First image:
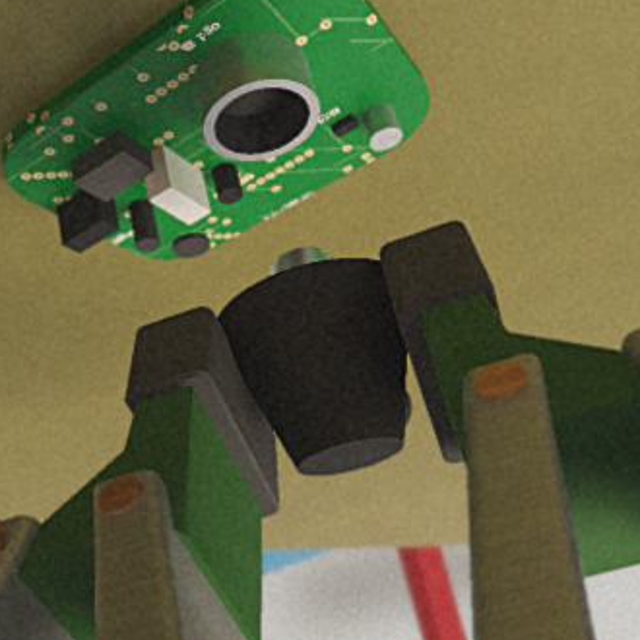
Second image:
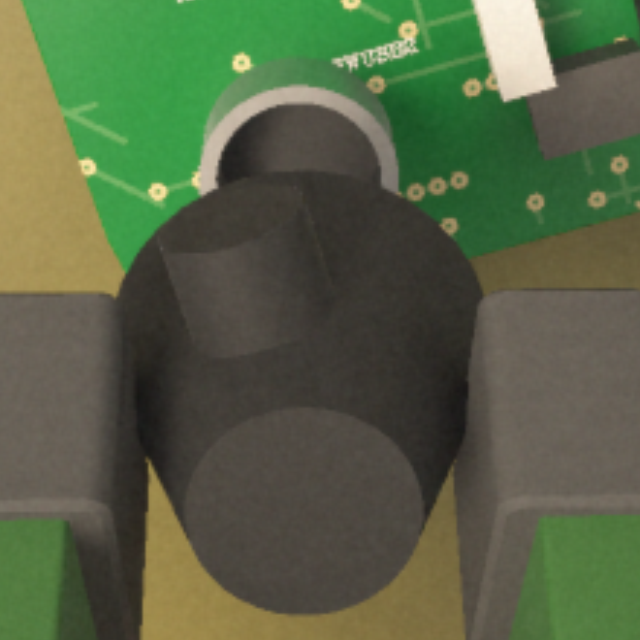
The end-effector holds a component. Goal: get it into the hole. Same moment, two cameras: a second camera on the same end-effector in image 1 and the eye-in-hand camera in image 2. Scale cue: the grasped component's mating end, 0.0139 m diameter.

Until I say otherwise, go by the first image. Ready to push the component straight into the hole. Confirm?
Yes. It's lined up and straight, so guide it straight in.
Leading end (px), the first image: [299, 262]
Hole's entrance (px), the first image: [262, 122]
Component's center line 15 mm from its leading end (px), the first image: [325, 359]
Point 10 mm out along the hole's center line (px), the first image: [276, 177]
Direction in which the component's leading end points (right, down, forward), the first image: [-0.21, -0.91, 0.35]
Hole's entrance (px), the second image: [298, 181]
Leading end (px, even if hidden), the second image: [299, 301]
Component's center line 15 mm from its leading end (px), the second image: [301, 399]
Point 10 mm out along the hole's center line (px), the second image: [299, 224]
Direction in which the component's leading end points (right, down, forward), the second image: [0.00, -0.31, 0.95]
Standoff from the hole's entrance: 24.5 mm
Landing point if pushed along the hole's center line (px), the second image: [297, 183]
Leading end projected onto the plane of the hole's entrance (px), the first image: [262, 121]
